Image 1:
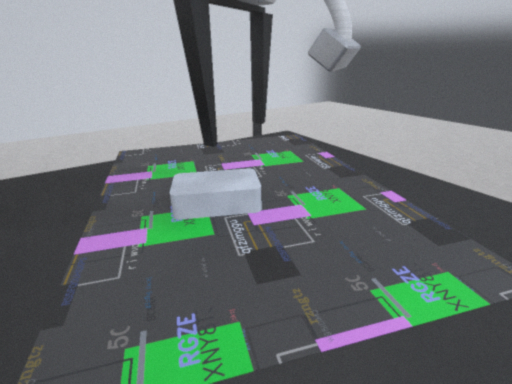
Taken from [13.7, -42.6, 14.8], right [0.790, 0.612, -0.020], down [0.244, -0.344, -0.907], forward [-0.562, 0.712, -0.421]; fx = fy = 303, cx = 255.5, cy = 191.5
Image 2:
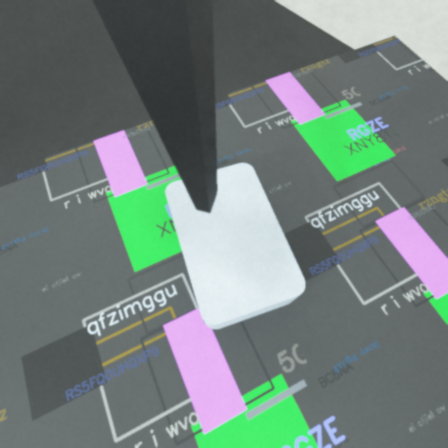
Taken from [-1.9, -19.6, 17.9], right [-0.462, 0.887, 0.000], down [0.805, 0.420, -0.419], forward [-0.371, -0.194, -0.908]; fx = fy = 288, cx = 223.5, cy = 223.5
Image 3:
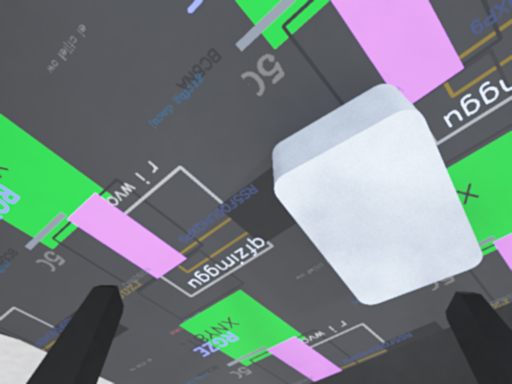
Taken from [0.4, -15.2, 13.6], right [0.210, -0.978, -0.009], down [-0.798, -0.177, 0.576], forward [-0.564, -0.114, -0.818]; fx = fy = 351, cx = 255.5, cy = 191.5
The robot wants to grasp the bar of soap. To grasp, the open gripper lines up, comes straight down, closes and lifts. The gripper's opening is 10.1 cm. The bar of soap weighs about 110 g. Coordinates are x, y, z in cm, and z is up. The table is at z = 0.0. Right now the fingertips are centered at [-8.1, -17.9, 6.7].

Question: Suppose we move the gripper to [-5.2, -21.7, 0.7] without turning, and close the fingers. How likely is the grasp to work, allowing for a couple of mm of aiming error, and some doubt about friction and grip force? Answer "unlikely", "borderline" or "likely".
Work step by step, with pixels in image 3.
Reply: Open fingertips: [261, 146] and [506, 151]
Their height above the table: 0.7 cm
Way in: clear.
The fingers overlap it by 1.9 cm from their tips.
Width at the pads: 6.4 cm
Once gripped, the pads press on it about 25° from head-on.
Weight: about 110 g
Center of mass: [376, 207], 2.8 cm horizontally from the middle of where it's gripped
The pads can hold that.
Answer: likely

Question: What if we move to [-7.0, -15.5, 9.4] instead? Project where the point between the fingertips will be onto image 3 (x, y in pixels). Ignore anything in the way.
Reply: [201, 354]
